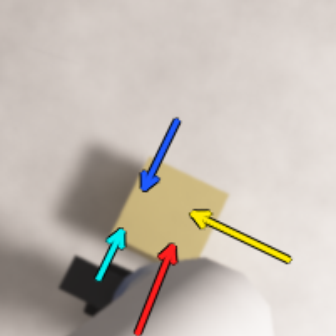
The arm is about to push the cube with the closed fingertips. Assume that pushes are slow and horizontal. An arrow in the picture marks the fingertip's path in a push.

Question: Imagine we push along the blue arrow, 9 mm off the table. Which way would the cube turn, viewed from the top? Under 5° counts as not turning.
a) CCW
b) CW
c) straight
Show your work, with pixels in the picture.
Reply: The push goes from (176, 121) to (144, 188).
In the picture, it goes mostly down.
The center of mass is at (167, 218).
The push's line passes left of the center of mass.
Pushing down, left of the center of mass, turns it counterclockwise.
Answer: a
